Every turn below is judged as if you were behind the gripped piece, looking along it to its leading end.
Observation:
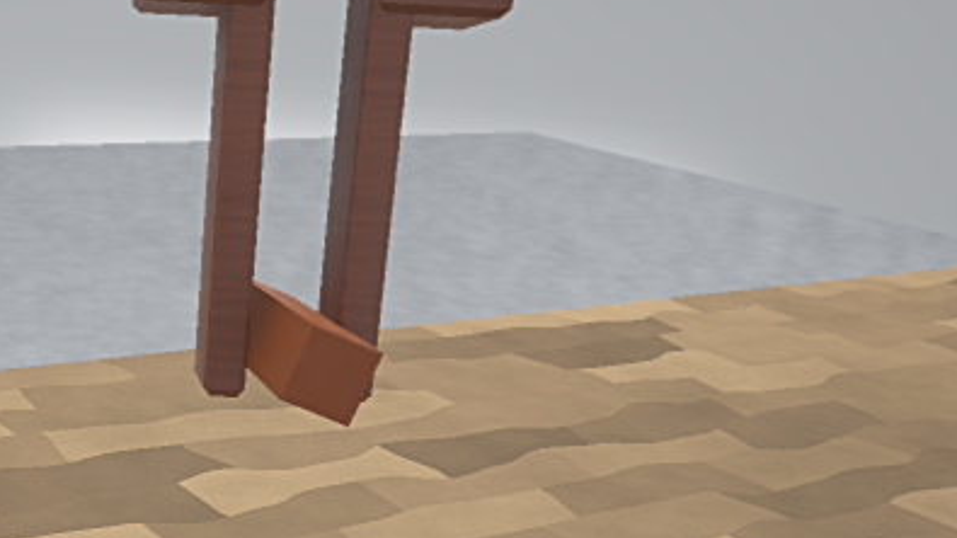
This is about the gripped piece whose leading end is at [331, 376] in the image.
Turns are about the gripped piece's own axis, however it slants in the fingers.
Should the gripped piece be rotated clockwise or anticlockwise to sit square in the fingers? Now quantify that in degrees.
19.9° clockwise
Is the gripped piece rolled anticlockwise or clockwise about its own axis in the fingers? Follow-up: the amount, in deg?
19.9° anticlockwise
